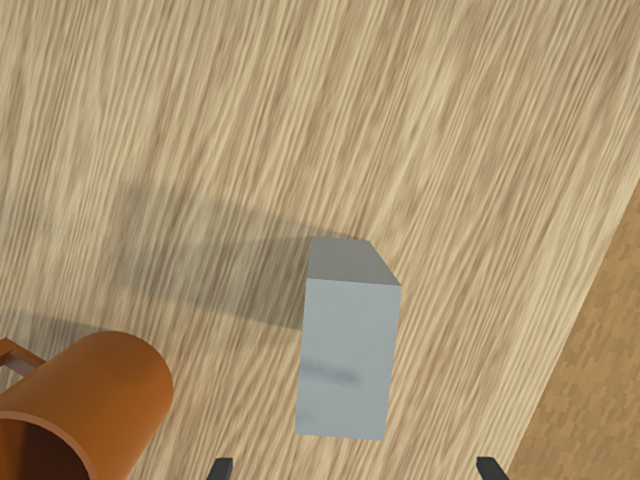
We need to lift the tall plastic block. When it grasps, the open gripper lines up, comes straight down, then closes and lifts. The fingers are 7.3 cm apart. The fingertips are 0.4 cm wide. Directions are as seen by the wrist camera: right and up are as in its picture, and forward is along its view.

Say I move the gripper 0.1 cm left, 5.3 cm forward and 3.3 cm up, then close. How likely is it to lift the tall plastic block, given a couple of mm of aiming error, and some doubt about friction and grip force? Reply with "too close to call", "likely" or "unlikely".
likely

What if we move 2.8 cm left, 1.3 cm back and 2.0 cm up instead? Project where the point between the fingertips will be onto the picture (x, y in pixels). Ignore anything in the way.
(255, 412)

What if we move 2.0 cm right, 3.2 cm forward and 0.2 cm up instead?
(401, 412)

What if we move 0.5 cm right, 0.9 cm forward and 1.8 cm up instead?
(366, 390)

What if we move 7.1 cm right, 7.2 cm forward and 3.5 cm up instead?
(492, 308)
